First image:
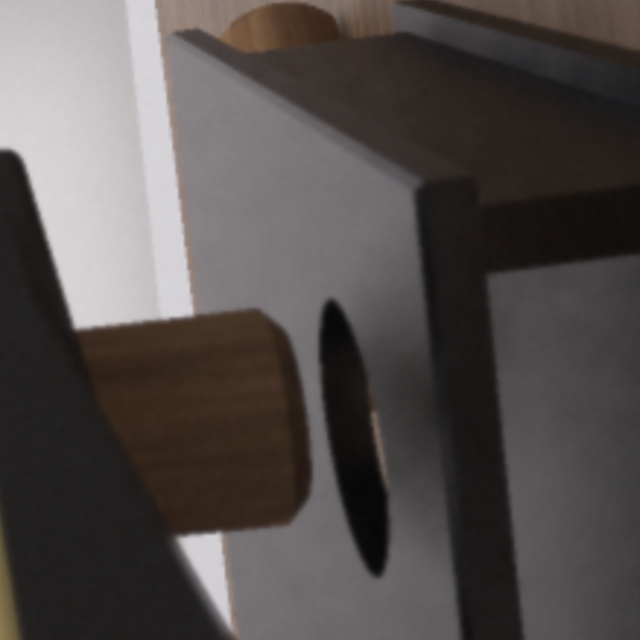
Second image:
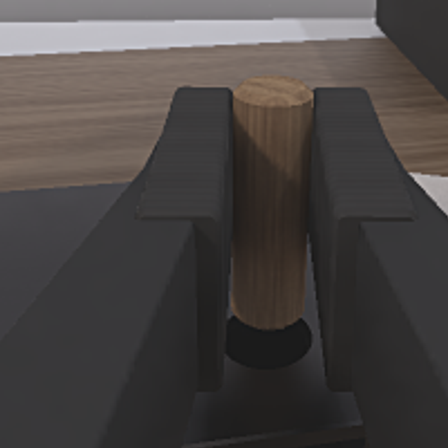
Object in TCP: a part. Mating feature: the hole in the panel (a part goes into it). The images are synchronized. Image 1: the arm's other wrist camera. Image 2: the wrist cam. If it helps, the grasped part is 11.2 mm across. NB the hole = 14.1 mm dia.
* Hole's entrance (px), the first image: (352, 436)
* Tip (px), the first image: (293, 413)
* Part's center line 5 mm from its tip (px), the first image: (197, 423)
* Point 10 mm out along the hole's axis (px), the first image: (155, 461)
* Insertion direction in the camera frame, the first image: [0.99, -0.13, -0.04]
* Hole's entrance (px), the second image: (265, 336)
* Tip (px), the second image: (267, 311)
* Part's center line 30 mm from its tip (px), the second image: (272, 128)
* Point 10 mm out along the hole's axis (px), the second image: (266, 278)
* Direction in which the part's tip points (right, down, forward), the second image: [-0.02, 0.96, 0.27]
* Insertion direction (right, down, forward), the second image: [-0.01, 0.96, 0.28]
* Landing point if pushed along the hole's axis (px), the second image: (267, 324)
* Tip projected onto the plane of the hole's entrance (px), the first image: (338, 407)

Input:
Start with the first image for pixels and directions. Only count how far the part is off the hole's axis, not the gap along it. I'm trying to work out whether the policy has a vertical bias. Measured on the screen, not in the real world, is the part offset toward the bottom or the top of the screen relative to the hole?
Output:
Top

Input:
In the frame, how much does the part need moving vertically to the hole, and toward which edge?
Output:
1.5 mm, toward the bottom edge

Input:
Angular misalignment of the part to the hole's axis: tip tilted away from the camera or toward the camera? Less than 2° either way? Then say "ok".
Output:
ok

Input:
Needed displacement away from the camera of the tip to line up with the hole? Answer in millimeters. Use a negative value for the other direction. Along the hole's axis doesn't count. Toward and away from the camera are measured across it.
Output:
-2.3

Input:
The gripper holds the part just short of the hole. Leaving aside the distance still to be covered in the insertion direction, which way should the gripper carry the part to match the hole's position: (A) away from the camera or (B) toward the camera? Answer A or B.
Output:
B
